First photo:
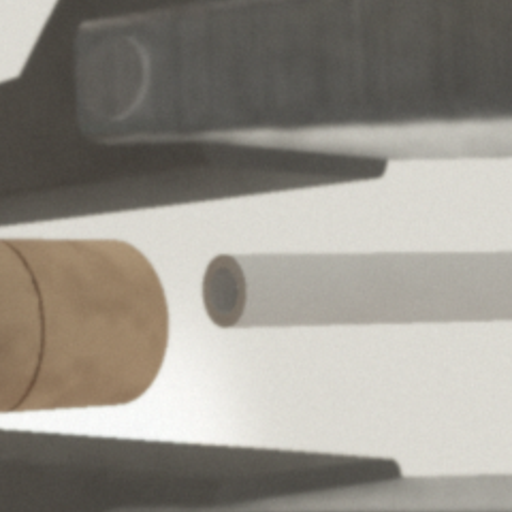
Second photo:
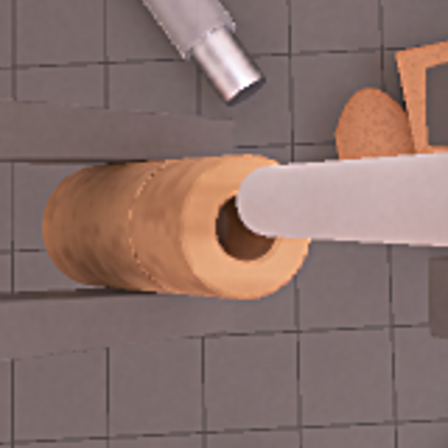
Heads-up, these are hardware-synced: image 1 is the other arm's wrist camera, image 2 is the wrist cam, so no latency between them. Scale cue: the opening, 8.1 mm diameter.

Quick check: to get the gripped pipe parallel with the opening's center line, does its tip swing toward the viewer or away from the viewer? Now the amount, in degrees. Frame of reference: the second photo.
10° toward
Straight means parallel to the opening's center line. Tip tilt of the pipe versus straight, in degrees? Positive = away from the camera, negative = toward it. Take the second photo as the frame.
+10°
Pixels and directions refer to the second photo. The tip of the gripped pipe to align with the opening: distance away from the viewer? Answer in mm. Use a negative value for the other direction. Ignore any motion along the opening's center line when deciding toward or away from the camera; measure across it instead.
3.2
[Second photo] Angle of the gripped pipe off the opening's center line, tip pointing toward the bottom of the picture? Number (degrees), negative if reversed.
0
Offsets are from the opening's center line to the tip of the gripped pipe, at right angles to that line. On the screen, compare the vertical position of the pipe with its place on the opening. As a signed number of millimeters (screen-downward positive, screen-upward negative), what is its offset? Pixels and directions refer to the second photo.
-2.9 mm
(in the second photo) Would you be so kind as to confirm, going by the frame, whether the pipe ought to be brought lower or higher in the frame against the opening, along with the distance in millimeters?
Lower, 2.9 mm
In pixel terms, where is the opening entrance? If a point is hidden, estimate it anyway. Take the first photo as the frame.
[113, 322]
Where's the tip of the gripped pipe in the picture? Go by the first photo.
[223, 291]
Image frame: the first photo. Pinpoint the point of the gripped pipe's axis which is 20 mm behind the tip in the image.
[387, 288]
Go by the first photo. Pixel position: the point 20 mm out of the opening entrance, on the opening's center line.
[260, 318]
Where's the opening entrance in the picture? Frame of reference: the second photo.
[249, 226]
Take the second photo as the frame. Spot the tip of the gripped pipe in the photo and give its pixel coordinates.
[271, 201]
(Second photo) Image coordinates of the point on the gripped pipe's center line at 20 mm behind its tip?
[330, 200]
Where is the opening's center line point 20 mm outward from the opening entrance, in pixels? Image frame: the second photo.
[333, 227]
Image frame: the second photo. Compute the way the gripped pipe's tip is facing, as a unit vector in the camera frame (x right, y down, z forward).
[-0.44, 0.05, 0.90]
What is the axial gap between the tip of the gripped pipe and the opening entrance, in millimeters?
11.7
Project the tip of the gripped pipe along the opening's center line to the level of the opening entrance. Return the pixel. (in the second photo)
[224, 202]
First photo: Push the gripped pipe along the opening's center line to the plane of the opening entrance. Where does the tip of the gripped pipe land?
[133, 292]
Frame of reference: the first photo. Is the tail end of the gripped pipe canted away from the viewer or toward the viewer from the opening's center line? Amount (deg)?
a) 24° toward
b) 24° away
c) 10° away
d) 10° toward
d
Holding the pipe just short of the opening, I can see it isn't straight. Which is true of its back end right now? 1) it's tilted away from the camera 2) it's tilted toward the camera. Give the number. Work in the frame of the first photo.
2
